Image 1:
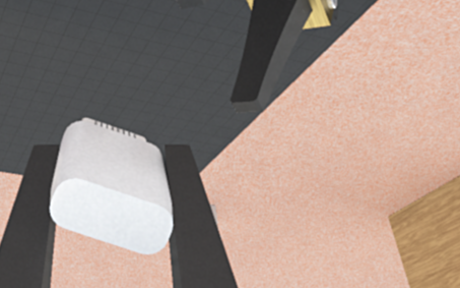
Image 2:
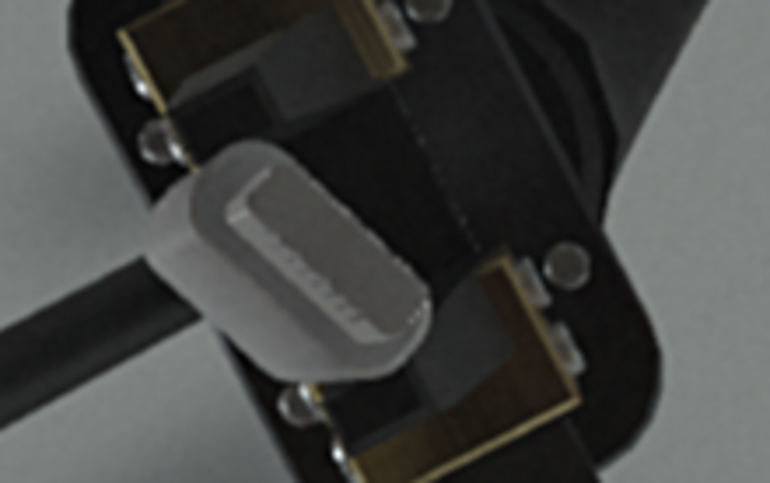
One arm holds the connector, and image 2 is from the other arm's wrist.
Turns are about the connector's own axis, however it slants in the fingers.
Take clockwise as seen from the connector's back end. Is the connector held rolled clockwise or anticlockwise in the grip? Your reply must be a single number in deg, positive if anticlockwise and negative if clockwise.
-20

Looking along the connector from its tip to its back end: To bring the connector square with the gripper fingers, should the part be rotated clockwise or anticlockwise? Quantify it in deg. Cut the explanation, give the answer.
20 degrees clockwise

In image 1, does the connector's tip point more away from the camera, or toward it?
away

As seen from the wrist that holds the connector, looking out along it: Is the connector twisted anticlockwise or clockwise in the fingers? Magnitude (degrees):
20 degrees clockwise

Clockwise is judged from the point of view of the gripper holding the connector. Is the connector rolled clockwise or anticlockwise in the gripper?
clockwise
